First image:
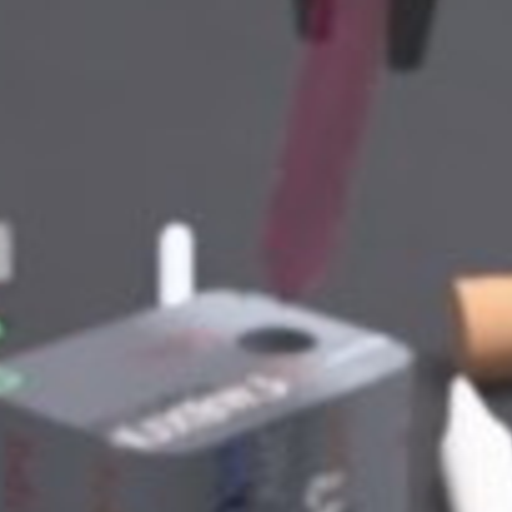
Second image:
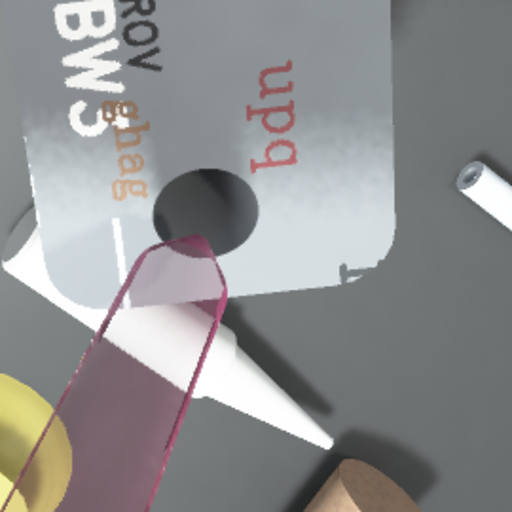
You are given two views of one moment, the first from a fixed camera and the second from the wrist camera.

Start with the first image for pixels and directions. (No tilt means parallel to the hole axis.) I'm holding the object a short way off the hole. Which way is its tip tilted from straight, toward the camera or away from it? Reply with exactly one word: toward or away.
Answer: away

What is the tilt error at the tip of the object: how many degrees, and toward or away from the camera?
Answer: 19.1° away from the camera

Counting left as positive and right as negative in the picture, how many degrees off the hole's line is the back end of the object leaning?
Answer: -8.4°

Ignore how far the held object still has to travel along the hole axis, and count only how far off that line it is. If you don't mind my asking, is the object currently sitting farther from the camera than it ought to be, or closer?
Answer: closer

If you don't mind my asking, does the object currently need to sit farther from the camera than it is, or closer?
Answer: farther

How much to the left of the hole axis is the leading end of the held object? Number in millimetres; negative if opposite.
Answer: -0.8

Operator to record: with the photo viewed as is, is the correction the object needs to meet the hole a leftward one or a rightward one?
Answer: Leftward
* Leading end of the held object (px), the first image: [283, 301]
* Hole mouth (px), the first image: [277, 340]
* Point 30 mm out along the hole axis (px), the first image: [283, 180]
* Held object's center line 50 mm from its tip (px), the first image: [337, 74]
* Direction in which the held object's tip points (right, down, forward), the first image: [-0.25, 0.80, 0.55]
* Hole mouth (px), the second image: [205, 214]
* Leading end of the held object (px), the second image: [197, 244]
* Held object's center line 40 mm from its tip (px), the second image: [112, 430]
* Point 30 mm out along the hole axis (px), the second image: [240, 362]
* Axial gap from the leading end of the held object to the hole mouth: 8.3 mm
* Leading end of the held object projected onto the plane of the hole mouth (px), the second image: [190, 209]
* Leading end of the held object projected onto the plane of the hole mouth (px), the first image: [281, 345]

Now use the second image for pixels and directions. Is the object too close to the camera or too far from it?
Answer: Too close

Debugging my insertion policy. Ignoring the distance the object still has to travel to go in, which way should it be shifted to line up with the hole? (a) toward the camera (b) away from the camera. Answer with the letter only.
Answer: b
